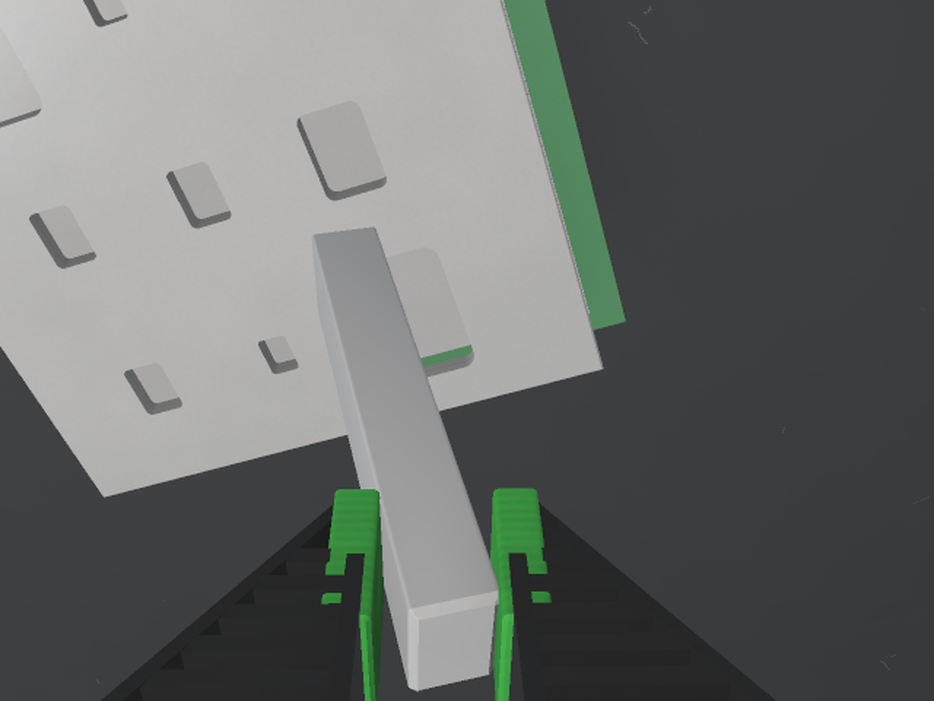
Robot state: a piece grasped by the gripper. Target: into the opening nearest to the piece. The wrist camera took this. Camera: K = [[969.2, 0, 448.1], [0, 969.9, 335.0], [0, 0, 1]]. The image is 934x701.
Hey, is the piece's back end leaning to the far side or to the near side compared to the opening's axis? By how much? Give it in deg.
5 degrees to the far side

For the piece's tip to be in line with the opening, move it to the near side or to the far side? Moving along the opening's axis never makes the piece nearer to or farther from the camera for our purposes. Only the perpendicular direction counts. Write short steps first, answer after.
Tip at (345, 268), opening at (342, 152)
Gap along the axis ≈ 42.4 mm
Pushed straight in, it lands at (361, 164)
Its miss has a component of 8.4 px to the far side
Scale that way ≈ 4.66 px/mm
Offset = 8.4 / 4.66 = 1.8 mm
Answer: Near side

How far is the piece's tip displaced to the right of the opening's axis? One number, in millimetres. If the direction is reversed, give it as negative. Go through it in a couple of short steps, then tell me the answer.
Tip at (345, 268), opening at (342, 152)
Gap along the axis ≈ 42.4 mm
Pushed straight in, it lands at (361, 164)
Its miss has a component of 20.9 px right
Scale that way ≈ 5.05 px/mm
Offset = 20.9 / 5.05 = 4.1 mm
Answer: 4.1

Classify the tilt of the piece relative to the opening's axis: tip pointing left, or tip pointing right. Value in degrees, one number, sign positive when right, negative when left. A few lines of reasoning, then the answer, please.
Tip at (345, 268)
50 mm back along its center line: (412, 501)
If it were straight, that would be at (313, 470)
The difference has a component of 105.3 px right
At about 8.08 px/mm, that's 105.3 / 8.08 = 13.0 mm
Its back end leans asin(13.0 / 50) = 15° that way, so its tip points left
Answer: -15

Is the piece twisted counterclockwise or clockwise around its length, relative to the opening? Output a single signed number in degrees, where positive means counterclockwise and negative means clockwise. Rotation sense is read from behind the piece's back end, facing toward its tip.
-18

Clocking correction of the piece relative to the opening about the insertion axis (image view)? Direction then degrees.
CCW 18 deg

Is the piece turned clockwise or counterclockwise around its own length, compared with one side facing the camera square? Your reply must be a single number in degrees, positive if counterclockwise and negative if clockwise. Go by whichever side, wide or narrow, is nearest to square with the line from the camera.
-10
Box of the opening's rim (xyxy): [293, 98, 389, 203]
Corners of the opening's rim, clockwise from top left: (293, 118), (356, 98), (389, 185), (329, 203)
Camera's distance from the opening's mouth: 19.8 cm
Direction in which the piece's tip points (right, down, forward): [-0.25, -0.64, 0.73]
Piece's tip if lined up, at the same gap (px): (321, 253)
